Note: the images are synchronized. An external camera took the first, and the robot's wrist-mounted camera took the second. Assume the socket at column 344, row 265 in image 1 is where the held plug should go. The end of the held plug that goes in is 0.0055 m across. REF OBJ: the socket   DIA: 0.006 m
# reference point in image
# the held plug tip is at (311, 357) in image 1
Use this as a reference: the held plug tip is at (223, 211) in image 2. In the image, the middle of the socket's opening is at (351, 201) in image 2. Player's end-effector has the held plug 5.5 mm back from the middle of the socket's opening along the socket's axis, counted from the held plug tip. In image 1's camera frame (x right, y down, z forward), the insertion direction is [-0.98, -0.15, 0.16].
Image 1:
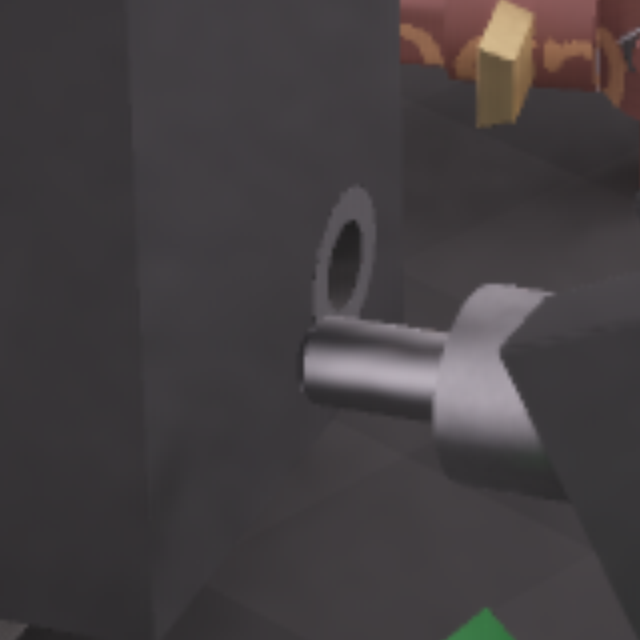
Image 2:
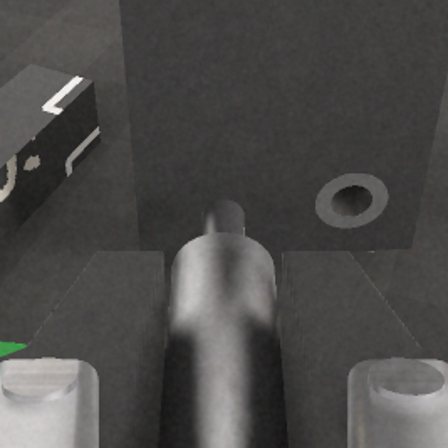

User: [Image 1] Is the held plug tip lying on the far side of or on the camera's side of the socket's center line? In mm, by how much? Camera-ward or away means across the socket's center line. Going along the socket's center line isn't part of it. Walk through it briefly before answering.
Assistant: Image 1: tip at (311, 357), socket at (344, 265)
Image 2: tip at (223, 211), socket at (351, 201)
Let g be the gap along the axis, d the offset away from image 1's camera, and s the offset downward in image 1
s ≈ 6.0 mm
In image 1 it looks -0.9 mm out along the axis: 0.94 g + 0.33 d = -0.9
In image 2 it looks -16.5 mm across the axis (right is positive): 0.65 d - 0.76 s = -16.5
Solving: g = 5.5 mm, d = -18.4 mm
So: 18.4 mm to the camera's side
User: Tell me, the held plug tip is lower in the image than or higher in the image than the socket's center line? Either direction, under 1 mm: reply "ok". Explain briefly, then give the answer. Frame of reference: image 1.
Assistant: Tip at (311, 357), socket at (344, 265)
Gap along the axis ≈ 5.5 mm
Pushed straight in, it lands at (225, 342)
Its miss has a component of 96.1 px down in the image
Scale that way ≈ 15.9 px/mm
Offset = 96.1 / 15.9 = 6.0 mm
So: lower
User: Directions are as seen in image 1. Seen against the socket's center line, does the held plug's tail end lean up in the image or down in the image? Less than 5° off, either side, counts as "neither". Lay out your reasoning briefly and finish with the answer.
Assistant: Tip at (311, 357)
10 mm back along its center line: (462, 381)
If it were straight, that would be at (467, 384)
The difference has a component of 1.9 px up in the image
At about 16.64 px/mm, that's 1.9 / 16.64 = 0.1 mm
Its tail end leans asin(0.1 / 10) = 1° that way, so its tip points down in the image
So: neither
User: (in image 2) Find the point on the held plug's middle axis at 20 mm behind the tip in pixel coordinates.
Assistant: (223, 330)
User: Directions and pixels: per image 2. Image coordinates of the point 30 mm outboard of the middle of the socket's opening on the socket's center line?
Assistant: (409, 386)
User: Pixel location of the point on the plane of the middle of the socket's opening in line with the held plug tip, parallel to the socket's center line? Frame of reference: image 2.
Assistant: (220, 183)
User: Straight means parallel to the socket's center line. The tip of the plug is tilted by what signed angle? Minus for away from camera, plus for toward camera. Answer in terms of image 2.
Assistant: -4°
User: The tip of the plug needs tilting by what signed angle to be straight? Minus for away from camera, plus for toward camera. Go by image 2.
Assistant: +4°
